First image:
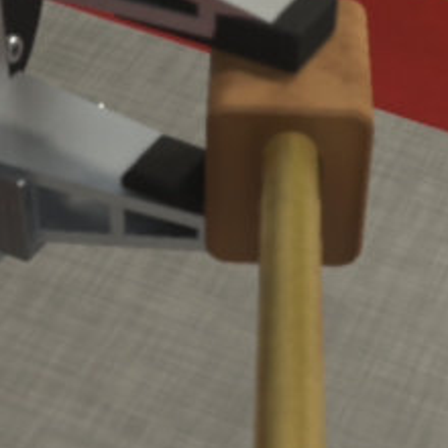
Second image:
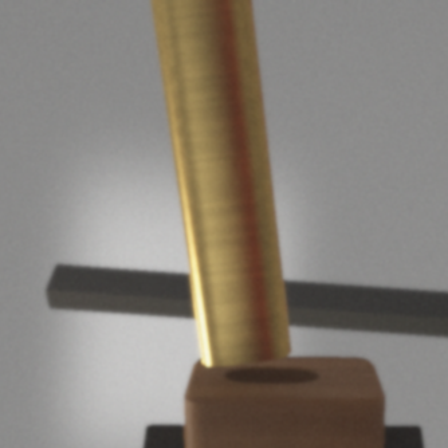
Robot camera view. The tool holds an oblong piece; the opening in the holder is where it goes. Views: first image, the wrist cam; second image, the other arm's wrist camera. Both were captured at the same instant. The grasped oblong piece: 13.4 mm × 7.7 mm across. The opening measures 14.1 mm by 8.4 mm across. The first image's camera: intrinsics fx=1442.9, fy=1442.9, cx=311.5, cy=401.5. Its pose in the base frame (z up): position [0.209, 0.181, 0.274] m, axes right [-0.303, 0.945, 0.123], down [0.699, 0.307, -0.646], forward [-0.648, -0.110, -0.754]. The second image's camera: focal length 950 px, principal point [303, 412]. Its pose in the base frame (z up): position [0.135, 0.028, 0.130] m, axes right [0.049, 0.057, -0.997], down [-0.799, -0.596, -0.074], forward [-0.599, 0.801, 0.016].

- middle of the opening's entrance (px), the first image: [290, 182]
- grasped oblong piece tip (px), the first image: [290, 174]
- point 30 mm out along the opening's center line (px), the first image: [291, 326]
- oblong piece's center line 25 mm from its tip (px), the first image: [289, 276]
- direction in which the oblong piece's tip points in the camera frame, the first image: [-0.01, -0.64, 0.77]
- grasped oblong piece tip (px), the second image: [247, 356]
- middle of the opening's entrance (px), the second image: [272, 374]
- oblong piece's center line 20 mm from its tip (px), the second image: [230, 221]
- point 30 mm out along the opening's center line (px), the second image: [273, 169]
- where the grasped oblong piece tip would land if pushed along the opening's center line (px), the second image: [247, 374]
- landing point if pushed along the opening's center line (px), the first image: [289, 161]
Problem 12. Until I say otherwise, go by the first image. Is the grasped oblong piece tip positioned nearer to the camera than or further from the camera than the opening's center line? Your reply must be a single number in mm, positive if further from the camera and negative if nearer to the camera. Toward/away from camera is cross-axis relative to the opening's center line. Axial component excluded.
-3.8
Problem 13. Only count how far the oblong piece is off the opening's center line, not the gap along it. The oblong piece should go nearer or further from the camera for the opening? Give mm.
Further, 3.8 mm.
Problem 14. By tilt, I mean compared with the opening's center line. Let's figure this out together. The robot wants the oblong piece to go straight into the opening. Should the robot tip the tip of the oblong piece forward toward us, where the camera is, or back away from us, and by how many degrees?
Forward toward us, 7 degrees.
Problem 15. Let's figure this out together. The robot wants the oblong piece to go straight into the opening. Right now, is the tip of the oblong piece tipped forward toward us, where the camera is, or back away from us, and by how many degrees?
Back away from us, 7 degrees.
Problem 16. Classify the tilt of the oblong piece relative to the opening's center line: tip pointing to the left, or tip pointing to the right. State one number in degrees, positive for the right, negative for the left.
0
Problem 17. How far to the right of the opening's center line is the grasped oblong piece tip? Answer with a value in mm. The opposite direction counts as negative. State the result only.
0.0
